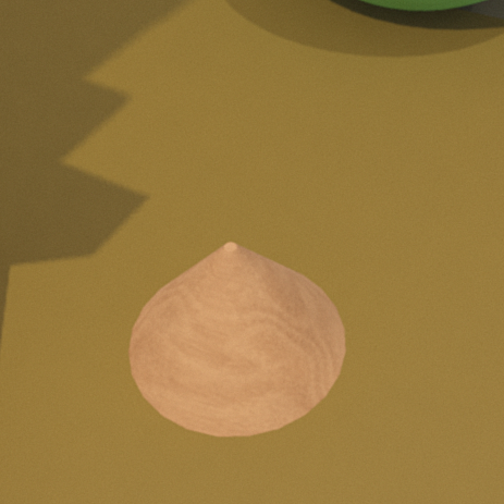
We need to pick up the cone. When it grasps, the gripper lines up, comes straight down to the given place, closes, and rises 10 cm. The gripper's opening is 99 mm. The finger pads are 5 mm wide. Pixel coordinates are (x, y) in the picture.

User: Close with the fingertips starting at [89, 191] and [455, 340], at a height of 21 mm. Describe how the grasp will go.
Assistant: It slips out as the fingers close.
